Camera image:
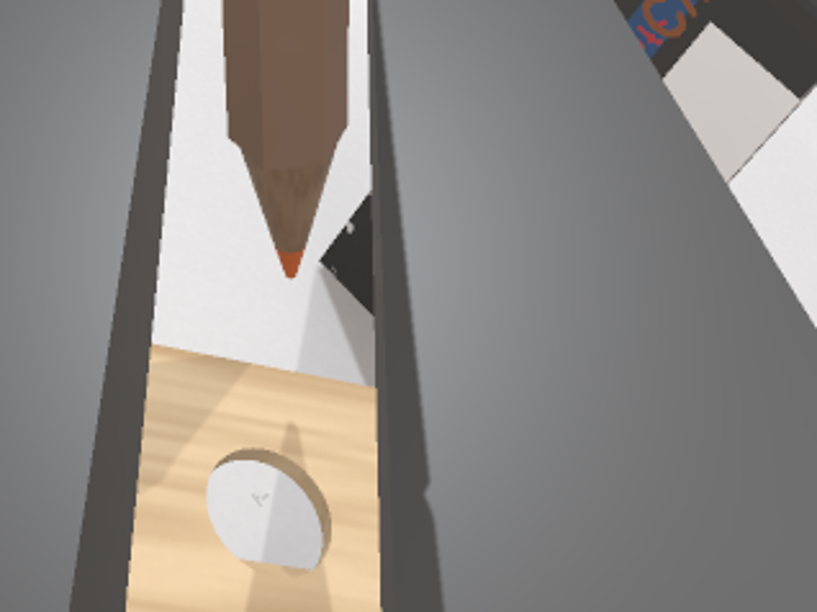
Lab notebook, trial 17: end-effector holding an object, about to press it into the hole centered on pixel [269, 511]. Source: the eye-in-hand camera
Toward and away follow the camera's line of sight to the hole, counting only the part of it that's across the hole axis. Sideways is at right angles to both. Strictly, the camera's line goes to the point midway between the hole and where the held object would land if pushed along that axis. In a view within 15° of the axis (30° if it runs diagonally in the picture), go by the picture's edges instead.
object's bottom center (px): [290, 274]
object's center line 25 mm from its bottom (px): [286, 39]
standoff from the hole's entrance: 6.2 mm
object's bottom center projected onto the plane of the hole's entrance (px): [258, 319]
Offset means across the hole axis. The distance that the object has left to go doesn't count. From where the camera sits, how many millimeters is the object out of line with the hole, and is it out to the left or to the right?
9.8 mm, to the left
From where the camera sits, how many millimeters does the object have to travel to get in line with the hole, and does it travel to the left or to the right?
9.8 mm, to the right
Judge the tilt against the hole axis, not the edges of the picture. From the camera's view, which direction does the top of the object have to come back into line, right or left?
Right
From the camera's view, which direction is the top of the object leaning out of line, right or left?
Left
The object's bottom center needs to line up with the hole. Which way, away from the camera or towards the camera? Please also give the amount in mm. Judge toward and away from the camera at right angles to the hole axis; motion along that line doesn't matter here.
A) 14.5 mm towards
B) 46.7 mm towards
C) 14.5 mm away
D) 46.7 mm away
A
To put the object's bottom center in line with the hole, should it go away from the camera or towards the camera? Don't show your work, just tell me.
towards
